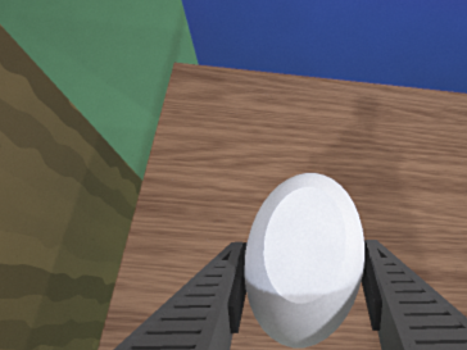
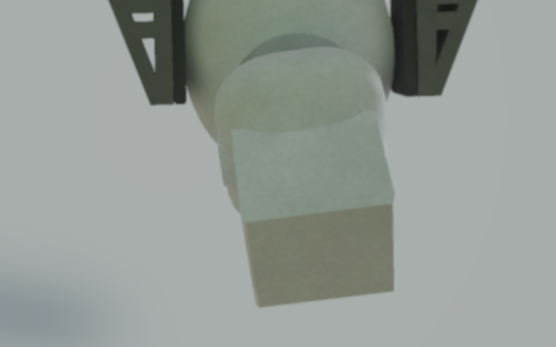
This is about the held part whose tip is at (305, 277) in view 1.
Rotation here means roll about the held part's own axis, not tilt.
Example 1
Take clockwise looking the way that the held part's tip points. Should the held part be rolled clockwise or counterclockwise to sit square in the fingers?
Counterclockwise
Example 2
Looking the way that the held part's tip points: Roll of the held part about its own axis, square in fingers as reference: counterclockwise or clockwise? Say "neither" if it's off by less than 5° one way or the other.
Clockwise
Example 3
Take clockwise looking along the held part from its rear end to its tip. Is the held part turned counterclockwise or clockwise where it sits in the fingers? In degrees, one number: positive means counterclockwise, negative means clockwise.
-8
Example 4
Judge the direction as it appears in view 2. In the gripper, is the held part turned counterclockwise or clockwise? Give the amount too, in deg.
8° counterclockwise
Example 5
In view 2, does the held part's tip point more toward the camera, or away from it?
Toward
